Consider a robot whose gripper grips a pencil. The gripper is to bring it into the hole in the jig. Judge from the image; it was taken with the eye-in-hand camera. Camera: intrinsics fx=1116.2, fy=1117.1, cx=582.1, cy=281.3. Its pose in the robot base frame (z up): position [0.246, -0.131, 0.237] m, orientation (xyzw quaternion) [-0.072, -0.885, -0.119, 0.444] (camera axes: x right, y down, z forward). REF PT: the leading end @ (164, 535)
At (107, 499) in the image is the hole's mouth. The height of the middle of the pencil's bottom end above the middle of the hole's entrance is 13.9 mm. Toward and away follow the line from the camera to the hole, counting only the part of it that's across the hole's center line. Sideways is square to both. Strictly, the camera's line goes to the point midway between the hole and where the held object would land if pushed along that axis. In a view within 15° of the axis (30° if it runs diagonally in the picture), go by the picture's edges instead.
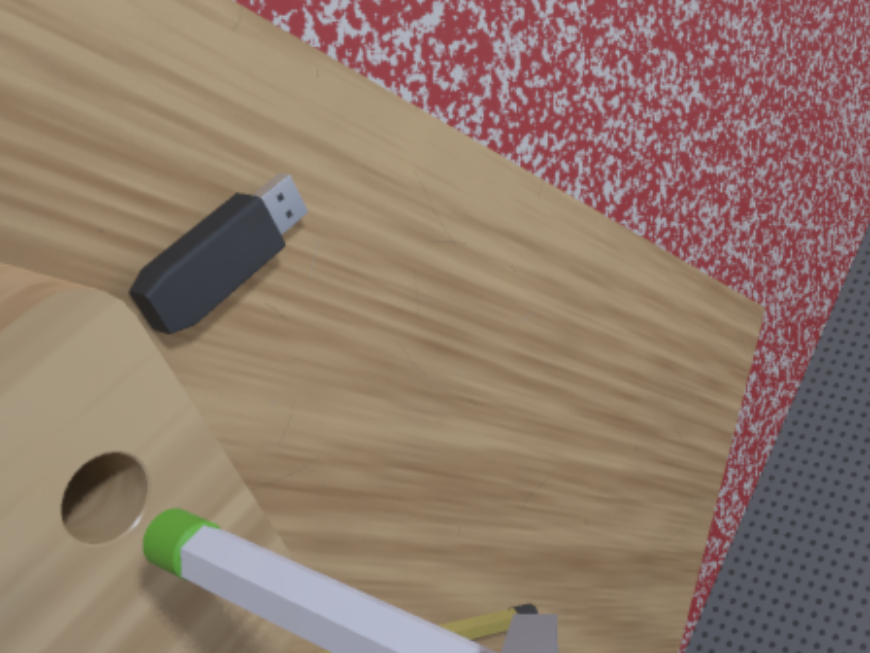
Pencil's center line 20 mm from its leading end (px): (254, 577)
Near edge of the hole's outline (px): (71, 481)
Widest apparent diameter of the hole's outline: 99 px
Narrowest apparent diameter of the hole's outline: 76 px
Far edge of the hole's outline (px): (141, 515)
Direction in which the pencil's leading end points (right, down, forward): [-0.80, -0.15, 0.58]
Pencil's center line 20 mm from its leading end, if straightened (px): (254, 577)
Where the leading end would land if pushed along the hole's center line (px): (110, 509)
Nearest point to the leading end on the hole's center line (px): (162, 524)

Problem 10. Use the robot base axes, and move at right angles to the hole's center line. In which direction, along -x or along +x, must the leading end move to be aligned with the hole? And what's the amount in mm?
0.2 mm +x

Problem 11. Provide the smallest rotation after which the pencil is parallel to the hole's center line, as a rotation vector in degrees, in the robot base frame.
[0, 0, 0]

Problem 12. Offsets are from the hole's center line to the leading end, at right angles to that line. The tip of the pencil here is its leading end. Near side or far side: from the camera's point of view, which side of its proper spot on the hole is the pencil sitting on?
Far side

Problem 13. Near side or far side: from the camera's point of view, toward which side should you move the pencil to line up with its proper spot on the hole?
Near side

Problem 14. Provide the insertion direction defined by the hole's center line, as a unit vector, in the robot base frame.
[0.00, 0.00, -1.00]
